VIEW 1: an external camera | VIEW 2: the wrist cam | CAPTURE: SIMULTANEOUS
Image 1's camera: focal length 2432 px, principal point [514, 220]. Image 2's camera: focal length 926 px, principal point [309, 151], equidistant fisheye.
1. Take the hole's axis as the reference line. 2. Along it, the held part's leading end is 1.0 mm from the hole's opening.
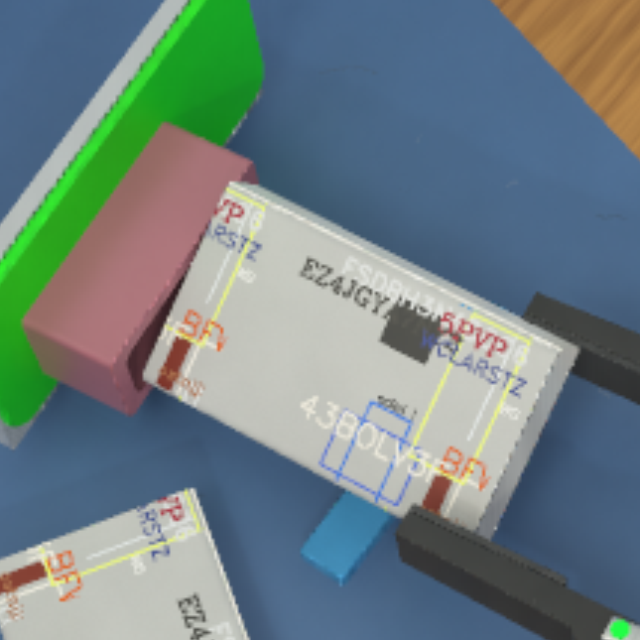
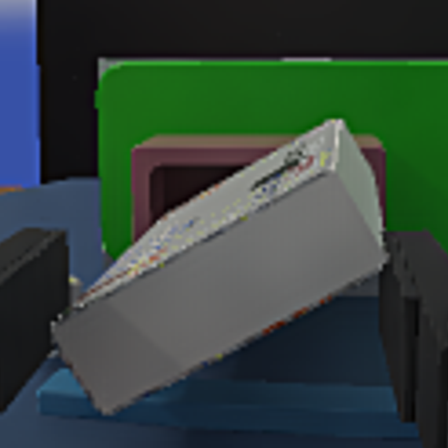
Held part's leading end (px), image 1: [199, 281]
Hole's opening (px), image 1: [192, 289]
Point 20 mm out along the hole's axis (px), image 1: [258, 320]
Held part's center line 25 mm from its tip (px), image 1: [279, 323]
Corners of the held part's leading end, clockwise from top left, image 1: [228, 180], [257, 185], [170, 379], [139, 380]
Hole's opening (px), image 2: [257, 203]
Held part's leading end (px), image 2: [264, 198]
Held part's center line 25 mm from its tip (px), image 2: [255, 216]
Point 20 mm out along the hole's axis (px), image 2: [252, 217]
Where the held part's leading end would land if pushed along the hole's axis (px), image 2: [265, 197]
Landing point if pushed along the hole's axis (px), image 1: [195, 280]
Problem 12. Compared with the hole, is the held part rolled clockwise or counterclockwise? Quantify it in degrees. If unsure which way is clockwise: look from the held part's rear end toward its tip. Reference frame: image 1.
30° counterclockwise
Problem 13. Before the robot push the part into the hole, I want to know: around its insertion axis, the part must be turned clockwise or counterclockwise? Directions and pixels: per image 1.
Clockwise
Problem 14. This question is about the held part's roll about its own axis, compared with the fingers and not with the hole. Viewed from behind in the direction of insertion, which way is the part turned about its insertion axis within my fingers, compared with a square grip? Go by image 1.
Anticlockwise
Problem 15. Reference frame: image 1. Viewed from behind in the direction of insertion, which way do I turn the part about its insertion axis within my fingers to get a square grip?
Clockwise
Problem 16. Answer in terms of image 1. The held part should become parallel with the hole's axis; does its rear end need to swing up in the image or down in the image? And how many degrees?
2° up
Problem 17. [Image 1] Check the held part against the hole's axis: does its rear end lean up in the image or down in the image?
Down
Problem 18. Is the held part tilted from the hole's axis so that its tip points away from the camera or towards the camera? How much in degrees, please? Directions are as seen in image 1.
1° away
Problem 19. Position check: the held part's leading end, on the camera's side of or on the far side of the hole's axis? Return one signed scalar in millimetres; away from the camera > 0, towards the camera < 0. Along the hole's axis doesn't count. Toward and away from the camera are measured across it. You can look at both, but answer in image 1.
-0.7
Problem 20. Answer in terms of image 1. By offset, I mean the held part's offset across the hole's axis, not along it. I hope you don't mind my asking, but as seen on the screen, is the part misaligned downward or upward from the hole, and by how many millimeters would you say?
Upward, 2.4 mm
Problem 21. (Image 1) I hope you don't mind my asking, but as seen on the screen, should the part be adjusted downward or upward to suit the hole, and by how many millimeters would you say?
Downward, 2.4 mm
